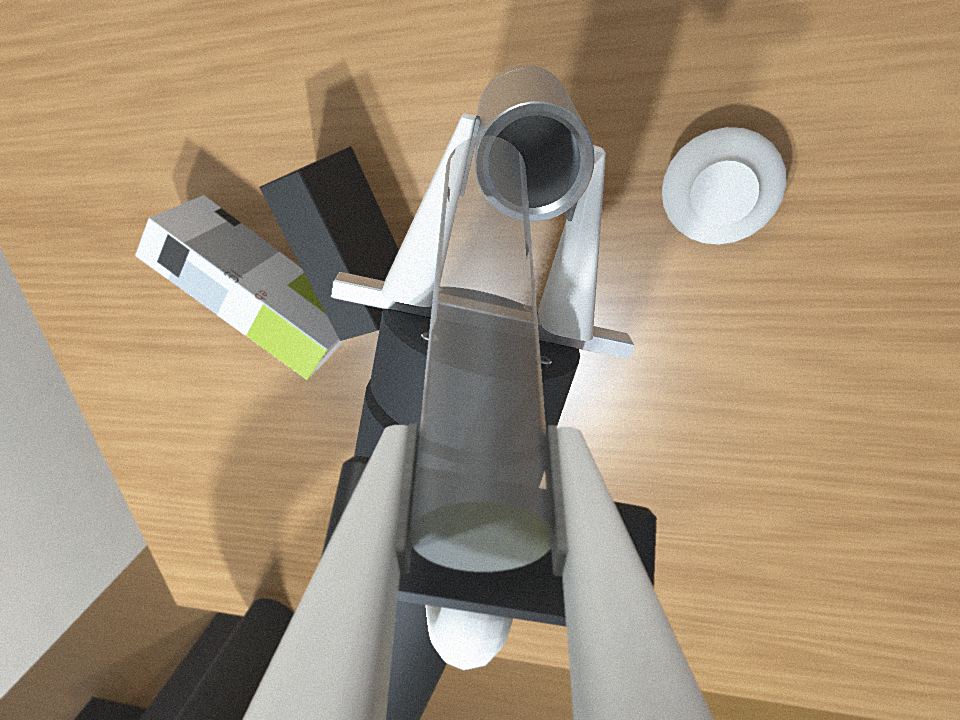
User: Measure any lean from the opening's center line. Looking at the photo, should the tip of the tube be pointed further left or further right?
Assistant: It should be pointed further left.
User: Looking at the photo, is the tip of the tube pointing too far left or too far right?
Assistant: It's pointing too far right.
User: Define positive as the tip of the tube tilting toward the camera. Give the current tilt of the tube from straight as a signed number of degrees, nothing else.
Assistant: 12
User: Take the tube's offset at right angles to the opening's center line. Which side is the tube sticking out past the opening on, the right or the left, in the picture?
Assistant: left
